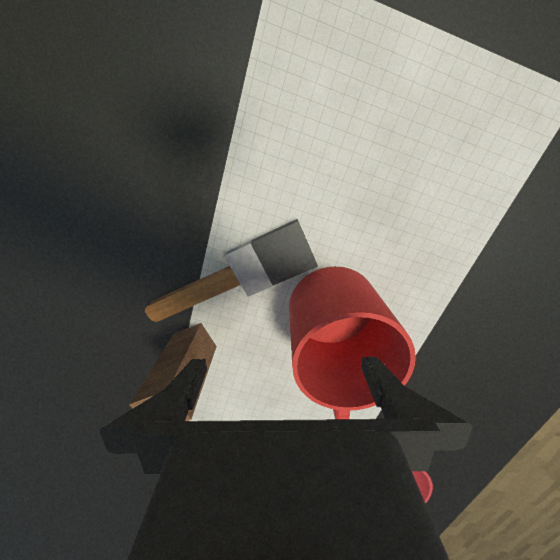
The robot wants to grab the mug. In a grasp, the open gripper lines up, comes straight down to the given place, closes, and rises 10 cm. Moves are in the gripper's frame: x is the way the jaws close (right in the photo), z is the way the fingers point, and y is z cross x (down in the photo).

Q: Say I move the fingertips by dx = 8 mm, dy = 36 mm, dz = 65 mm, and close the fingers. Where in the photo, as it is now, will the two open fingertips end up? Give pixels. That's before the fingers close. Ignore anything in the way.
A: (242, 344) and (344, 343)

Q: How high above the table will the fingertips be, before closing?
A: 66 mm

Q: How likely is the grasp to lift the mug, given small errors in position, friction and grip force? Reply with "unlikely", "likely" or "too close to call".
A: likely

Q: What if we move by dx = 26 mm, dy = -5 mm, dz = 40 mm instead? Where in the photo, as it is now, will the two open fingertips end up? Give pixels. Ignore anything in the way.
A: (261, 314) and (386, 312)

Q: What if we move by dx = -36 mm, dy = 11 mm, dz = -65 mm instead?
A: (46, 532) and (299, 530)

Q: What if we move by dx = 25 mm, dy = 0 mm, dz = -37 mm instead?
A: (246, 427) and (452, 425)

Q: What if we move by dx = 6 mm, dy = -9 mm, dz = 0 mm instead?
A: (216, 349) and (375, 346)

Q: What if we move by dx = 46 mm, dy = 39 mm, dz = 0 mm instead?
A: (296, 418) and (436, 416)

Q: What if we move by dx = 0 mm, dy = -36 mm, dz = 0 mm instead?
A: (197, 301) and (368, 299)

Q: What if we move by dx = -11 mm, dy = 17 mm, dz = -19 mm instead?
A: (177, 419) and (344, 417)
